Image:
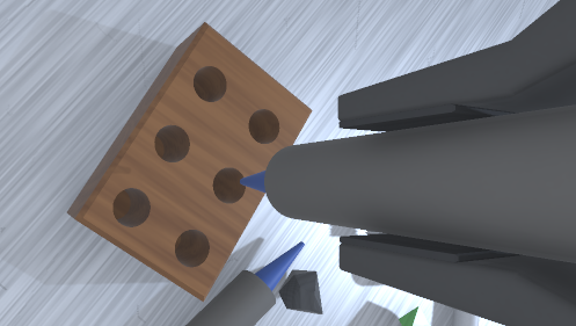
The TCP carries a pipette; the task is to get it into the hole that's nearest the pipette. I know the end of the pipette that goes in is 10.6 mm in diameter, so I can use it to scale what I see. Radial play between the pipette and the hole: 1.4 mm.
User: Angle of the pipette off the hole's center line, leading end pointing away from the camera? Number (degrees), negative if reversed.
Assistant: 2.7
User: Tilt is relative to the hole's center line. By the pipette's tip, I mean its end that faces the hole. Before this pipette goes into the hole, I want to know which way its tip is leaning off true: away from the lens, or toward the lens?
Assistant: Away from the lens
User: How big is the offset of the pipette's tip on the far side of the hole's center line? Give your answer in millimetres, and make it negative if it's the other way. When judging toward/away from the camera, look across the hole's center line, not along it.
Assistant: -5
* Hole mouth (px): [229, 185]
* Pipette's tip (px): [242, 181]
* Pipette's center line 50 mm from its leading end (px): [362, 182]
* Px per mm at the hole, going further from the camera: 2.5
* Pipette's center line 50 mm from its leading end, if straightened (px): [371, 181]
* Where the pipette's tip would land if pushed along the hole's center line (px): [218, 181]
